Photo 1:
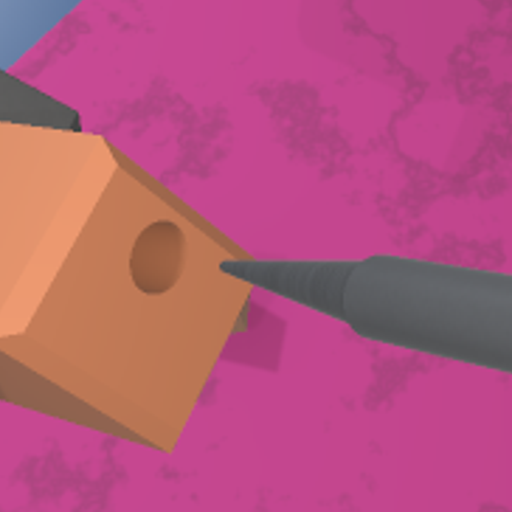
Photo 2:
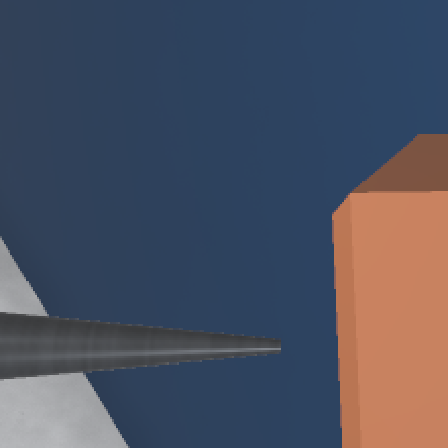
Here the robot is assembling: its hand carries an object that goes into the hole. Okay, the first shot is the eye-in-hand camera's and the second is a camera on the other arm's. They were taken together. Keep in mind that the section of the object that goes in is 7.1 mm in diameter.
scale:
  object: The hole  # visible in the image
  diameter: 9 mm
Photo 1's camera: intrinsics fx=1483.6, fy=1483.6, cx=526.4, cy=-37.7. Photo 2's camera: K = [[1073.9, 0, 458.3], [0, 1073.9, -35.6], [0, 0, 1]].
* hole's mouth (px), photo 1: (159, 257)
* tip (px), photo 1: (225, 266)
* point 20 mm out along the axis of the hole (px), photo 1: (276, 281)
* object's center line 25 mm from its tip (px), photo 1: (339, 289)
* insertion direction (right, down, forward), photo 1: [-0.81, -0.02, 0.58]
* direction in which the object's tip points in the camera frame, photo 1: [-0.64, 0.06, 0.76]
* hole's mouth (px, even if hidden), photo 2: (370, 341)
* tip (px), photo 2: (280, 346)
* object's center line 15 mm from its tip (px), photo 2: (134, 345)
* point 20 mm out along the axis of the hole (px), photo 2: (184, 340)
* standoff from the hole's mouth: 9.9 mm
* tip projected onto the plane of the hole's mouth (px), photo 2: (373, 346)
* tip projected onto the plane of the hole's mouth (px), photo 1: (169, 254)
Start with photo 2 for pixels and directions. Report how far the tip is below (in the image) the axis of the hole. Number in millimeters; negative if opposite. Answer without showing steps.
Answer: 0.5
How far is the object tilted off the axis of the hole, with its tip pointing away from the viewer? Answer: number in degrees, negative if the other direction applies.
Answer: 15
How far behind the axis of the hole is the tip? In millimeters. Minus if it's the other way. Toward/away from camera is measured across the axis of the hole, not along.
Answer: 1.5
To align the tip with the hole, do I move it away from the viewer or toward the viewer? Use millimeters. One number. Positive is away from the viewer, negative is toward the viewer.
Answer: -1.5
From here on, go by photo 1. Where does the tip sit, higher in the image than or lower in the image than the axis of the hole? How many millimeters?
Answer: 0.5 mm higher
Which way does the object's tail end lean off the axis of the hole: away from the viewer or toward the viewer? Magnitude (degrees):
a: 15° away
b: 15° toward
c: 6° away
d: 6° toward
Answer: b
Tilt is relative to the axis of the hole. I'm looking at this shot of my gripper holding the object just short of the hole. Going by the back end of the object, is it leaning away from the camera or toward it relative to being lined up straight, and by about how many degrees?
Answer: Toward the camera, 15°
